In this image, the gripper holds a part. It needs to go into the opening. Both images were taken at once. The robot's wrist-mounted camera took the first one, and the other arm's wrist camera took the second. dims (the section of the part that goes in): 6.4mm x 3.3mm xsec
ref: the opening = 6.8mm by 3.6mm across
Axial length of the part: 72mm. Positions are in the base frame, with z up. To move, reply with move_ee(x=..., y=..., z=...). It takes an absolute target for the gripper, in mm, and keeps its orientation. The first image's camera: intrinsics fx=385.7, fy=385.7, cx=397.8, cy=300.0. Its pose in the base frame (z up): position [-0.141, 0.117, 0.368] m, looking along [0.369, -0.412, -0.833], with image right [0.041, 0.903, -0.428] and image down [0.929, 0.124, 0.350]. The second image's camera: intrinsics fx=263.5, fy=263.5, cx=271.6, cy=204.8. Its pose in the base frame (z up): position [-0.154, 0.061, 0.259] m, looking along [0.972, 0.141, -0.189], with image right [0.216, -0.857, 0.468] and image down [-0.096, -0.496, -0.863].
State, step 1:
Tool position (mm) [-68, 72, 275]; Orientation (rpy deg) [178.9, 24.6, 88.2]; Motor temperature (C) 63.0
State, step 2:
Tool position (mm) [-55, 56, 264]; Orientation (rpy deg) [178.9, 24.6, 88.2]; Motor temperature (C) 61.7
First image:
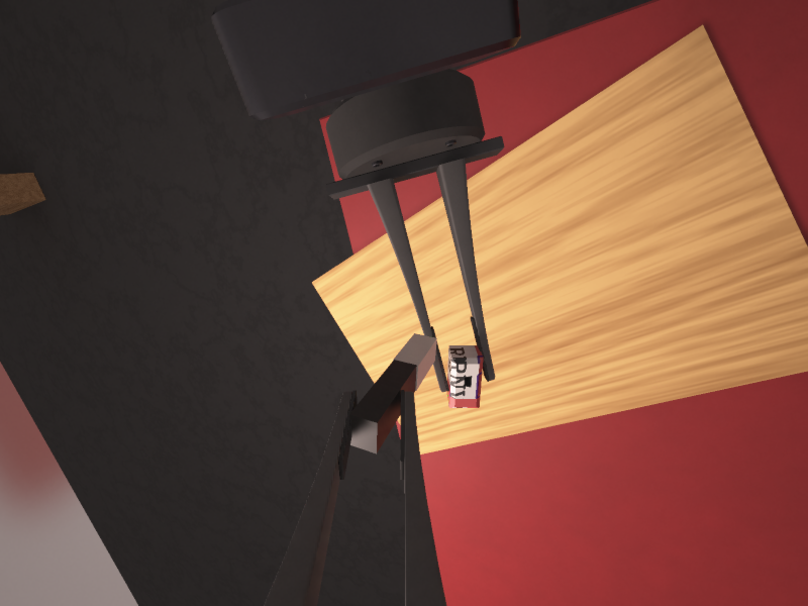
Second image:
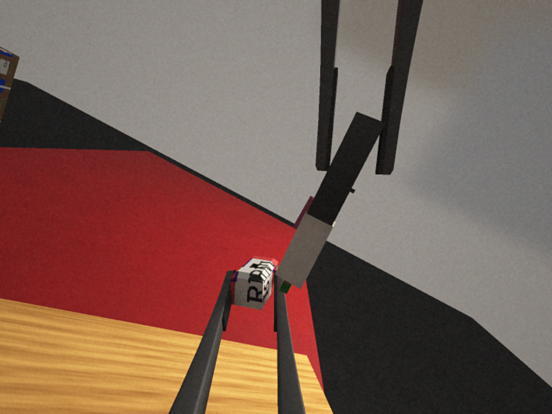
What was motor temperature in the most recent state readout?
61.7 C

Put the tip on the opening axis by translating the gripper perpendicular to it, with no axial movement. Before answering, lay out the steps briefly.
Now at [-55, 56, 264]
Move by [25, 18, -8]
x: -55 + 25 = -30
y: 56 + 18 = 74
z: 264 - 8 = 256
So: move_ee(x=-30, y=74, z=256)

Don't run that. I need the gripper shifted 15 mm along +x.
move_ee(x=-40, y=56, z=264)
